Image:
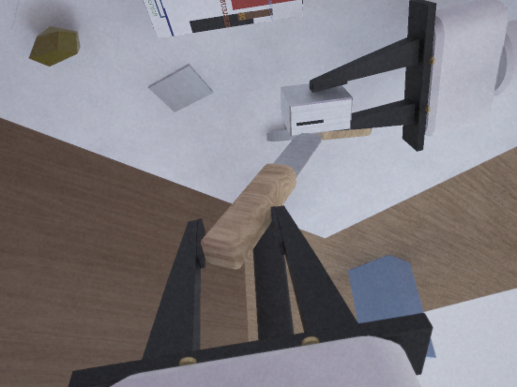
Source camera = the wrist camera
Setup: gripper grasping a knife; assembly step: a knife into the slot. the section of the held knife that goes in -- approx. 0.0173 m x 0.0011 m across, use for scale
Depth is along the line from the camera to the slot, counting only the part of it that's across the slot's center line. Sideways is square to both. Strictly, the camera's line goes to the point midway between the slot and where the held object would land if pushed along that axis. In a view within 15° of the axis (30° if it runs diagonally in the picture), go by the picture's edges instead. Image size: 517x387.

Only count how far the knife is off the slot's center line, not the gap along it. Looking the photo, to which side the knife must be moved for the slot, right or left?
Right
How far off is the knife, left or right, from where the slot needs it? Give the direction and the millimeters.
2 mm left
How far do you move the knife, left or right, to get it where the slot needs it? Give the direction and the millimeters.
2 mm right
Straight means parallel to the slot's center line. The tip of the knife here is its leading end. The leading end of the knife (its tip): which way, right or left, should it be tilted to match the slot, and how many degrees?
Left, 28°
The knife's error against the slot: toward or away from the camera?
Toward
